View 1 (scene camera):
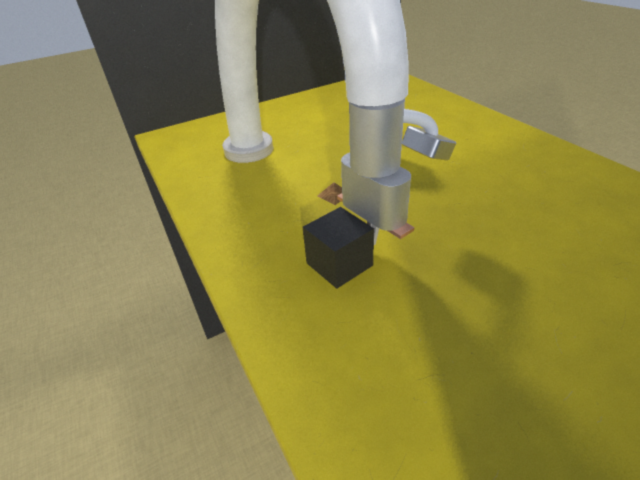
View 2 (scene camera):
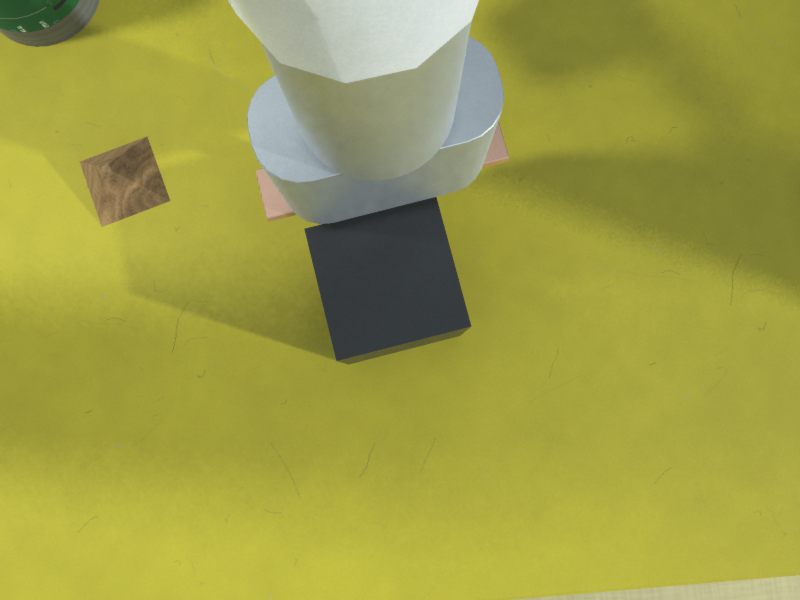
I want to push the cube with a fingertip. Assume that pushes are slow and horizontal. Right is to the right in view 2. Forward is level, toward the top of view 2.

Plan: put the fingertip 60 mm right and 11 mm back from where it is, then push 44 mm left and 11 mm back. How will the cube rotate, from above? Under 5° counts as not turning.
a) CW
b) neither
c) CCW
c
